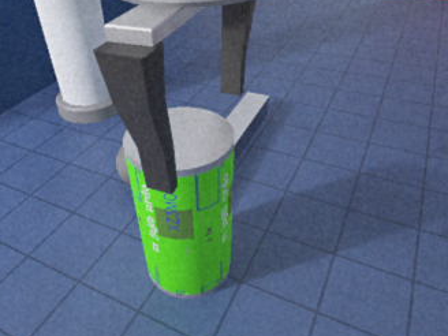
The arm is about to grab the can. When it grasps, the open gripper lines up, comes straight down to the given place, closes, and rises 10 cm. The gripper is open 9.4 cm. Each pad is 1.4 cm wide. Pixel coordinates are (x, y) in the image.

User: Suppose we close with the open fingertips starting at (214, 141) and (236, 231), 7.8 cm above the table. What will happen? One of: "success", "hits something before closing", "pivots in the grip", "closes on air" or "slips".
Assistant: slips
